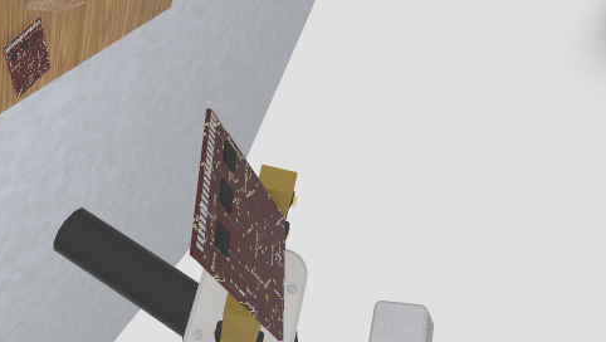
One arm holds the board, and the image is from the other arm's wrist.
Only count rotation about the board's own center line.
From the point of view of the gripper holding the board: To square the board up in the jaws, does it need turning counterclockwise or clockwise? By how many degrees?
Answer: Counterclockwise, 13 degrees
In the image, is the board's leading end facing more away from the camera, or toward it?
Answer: Toward
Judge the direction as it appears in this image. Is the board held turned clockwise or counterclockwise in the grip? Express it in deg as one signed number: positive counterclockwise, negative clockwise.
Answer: +13
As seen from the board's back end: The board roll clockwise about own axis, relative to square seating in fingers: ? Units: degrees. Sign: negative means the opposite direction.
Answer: +13
